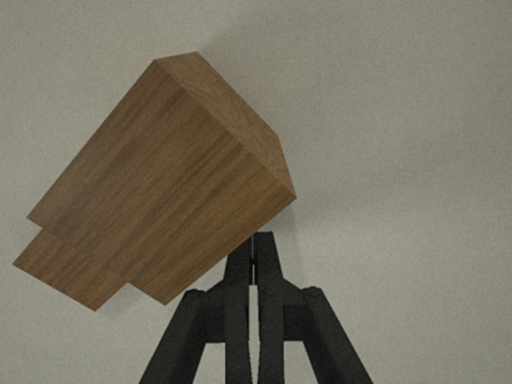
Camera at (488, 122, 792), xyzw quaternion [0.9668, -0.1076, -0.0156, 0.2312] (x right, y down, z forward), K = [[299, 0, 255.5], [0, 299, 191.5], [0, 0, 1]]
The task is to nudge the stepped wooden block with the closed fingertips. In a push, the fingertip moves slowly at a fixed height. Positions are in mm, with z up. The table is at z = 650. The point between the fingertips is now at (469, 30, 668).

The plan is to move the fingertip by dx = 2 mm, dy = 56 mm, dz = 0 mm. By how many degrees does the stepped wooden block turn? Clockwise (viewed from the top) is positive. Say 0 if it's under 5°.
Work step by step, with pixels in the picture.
The push goes from (252, 247) to (228, 144).
In the picture, it goes mostly up.
The center of mass is at (160, 186). Projected to the push's height, it's at (165, 178).
The push's line passes right of the center of mass.
Pushing up, right of the center of mass, turns it counterclockwise.
Answer: -22
